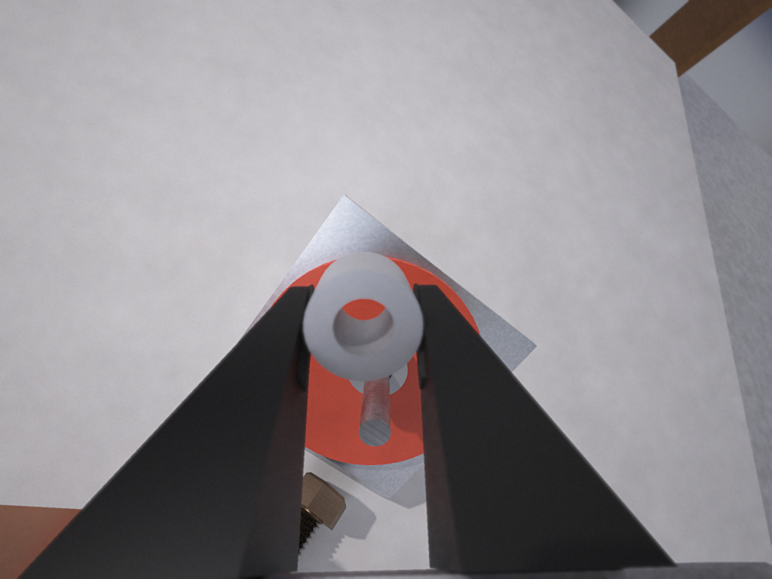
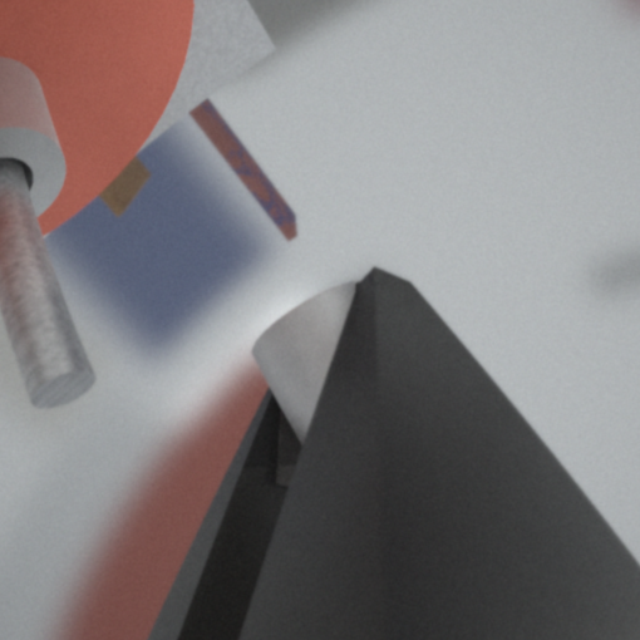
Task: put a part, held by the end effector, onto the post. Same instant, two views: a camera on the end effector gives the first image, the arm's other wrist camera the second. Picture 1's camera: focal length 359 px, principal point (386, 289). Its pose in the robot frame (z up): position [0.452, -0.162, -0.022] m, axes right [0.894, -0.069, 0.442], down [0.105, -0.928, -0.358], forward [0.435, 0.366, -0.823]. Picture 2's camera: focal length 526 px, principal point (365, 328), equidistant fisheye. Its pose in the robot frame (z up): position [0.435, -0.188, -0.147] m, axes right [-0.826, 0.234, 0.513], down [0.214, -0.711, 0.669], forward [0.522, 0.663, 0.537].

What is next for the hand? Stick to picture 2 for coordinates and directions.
Swing the part's tail end 3° toward the viewer, pivoting on its leading end. Move the part 39 mm to the left and 20 mm toward the viewer. Then slide it straight on.
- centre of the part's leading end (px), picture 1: (364, 297)
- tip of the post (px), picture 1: (374, 432)
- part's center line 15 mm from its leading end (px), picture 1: (363, 317)
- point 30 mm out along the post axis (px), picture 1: (371, 521)
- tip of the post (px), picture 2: (63, 390)
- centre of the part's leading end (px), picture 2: (314, 318)
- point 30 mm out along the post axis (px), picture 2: (167, 599)
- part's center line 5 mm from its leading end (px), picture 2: (328, 343)
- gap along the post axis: 2 mm
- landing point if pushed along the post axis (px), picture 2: (308, 309)
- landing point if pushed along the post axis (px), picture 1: (364, 295)
